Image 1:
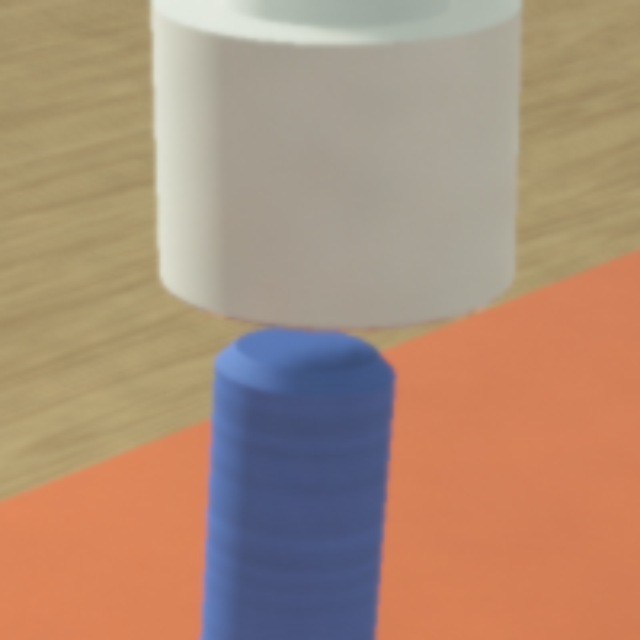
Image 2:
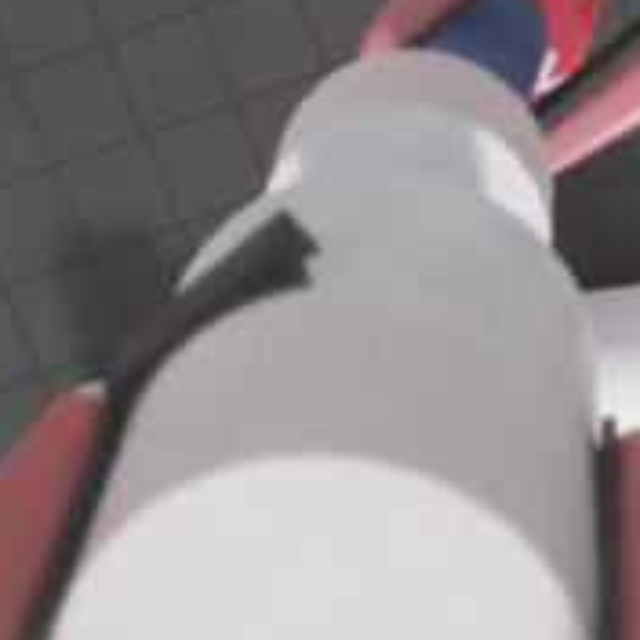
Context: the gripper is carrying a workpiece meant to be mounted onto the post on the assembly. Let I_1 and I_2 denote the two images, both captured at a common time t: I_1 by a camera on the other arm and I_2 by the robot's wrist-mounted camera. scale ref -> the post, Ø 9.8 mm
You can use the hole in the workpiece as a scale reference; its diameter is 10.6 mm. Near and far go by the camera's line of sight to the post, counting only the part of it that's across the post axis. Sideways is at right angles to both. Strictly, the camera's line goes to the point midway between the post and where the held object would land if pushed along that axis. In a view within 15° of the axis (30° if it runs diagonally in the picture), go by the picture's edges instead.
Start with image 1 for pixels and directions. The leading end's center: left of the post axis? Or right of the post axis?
right

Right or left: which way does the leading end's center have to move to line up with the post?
left

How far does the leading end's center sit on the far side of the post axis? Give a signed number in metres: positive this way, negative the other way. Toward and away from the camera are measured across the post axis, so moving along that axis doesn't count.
-0.0017

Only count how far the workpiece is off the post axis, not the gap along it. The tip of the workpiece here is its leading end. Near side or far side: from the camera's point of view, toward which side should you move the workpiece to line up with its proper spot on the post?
Far side

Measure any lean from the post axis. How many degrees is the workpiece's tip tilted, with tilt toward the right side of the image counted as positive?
4°

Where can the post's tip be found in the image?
[306, 348]

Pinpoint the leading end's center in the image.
[337, 276]

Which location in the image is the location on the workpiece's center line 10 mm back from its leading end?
[337, 87]

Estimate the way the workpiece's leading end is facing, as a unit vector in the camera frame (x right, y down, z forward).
[-0.02, 0.88, 0.47]

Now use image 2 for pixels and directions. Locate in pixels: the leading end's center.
[414, 183]

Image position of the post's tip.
[418, 196]

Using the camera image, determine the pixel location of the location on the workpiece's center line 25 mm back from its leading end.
[394, 297]

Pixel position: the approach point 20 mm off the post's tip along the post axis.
[382, 276]

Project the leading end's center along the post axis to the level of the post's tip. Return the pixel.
[422, 166]

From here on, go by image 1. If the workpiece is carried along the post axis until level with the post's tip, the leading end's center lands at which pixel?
[331, 359]
